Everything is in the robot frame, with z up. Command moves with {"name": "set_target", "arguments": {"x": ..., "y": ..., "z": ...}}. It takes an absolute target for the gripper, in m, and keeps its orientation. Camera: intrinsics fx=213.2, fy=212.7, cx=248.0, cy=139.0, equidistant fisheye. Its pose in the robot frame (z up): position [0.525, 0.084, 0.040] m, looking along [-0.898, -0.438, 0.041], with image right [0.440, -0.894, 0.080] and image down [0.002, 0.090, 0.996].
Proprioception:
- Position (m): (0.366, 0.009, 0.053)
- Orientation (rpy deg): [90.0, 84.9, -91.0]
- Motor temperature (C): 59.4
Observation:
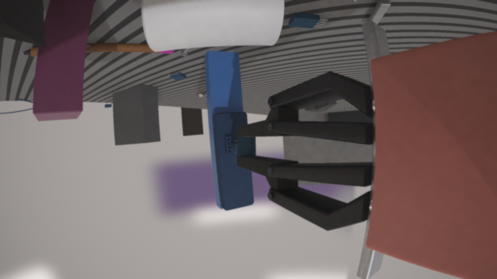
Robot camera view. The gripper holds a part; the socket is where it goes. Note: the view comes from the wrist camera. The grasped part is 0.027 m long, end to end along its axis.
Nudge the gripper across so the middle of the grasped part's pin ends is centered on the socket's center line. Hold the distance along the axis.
{"name": "set_target", "arguments": {"x": 0.366, "y": 0.014, "z": 0.051}}
